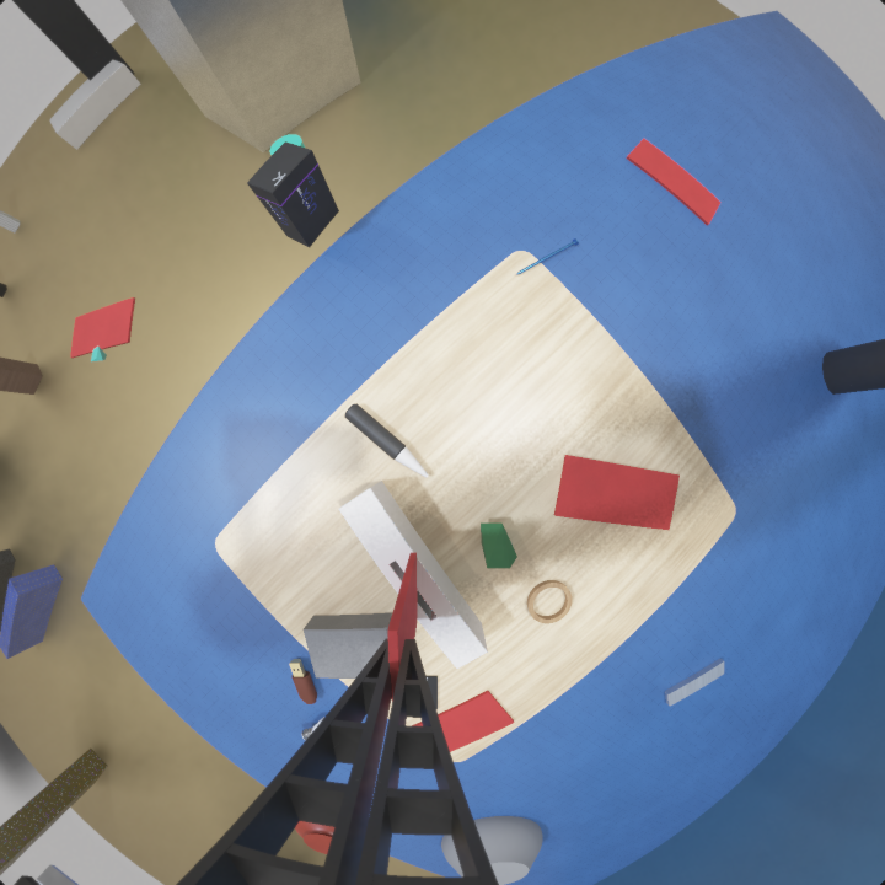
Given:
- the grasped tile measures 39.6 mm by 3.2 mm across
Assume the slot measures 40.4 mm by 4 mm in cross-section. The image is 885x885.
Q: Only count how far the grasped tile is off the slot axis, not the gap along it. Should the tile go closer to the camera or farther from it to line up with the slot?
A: Farther
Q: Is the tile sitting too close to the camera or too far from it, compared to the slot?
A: Too close
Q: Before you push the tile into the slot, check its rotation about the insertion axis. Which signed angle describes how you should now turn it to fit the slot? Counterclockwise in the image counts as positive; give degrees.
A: +33°
